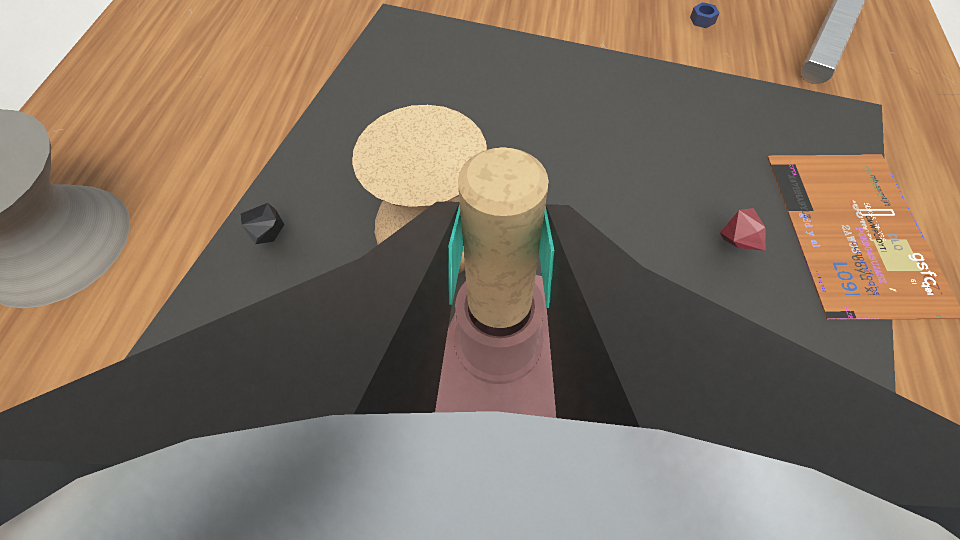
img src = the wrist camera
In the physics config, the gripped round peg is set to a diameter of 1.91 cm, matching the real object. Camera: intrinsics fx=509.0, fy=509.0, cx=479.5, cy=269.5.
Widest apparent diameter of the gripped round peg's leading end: 50 px
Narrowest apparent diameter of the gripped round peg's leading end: 44 px
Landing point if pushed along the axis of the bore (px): (499, 306)
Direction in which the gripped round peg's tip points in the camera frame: [0.02, 0.53, 0.85]
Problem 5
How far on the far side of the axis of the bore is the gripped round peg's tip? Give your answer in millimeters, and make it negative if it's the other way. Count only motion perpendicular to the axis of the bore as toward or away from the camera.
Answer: 0
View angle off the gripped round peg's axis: 28°
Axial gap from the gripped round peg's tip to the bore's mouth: 3 mm
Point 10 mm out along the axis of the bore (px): (500, 290)
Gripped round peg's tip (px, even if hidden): (499, 302)
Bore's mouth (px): (499, 305)
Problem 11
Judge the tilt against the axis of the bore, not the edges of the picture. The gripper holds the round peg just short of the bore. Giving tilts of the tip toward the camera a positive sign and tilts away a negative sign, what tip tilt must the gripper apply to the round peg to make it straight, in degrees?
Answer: -2°
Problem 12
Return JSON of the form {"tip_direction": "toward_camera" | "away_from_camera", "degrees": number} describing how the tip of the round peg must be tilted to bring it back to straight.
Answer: {"tip_direction": "away_from_camera", "degrees": 2}
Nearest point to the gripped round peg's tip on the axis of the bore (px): (499, 301)
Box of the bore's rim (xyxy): [467, 277, 531, 335]
